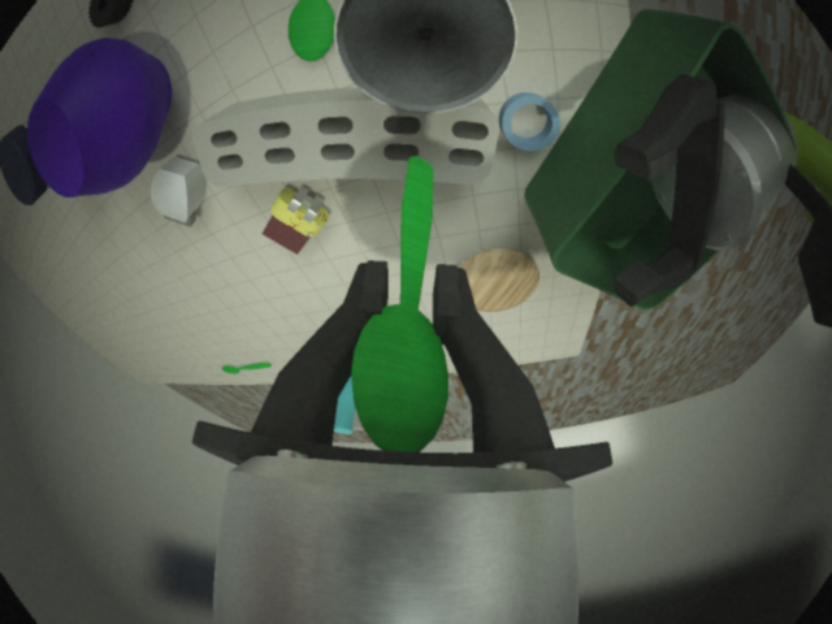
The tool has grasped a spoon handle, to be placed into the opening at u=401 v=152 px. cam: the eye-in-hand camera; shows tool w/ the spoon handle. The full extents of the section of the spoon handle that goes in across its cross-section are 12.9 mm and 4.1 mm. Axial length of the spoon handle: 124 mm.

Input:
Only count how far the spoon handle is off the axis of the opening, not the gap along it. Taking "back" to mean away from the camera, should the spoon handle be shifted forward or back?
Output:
back
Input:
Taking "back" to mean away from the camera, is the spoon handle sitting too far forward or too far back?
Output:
too far forward
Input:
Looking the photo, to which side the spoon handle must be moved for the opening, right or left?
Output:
Left
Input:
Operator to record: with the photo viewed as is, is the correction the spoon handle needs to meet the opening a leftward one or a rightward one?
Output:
Leftward
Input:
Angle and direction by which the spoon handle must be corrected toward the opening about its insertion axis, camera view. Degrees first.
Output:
28° counterclockwise
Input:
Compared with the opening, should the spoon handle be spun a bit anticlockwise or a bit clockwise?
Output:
anticlockwise
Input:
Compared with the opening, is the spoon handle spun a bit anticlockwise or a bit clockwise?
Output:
clockwise
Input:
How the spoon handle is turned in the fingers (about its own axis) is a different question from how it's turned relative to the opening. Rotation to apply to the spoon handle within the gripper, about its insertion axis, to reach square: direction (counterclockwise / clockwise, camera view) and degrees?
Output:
counterclockwise, 28°
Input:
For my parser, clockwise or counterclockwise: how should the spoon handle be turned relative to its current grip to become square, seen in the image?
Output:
counterclockwise
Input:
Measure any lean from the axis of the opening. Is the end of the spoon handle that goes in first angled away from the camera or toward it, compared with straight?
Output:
toward
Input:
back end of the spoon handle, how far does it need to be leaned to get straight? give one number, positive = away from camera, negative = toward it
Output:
-5°
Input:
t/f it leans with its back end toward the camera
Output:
false
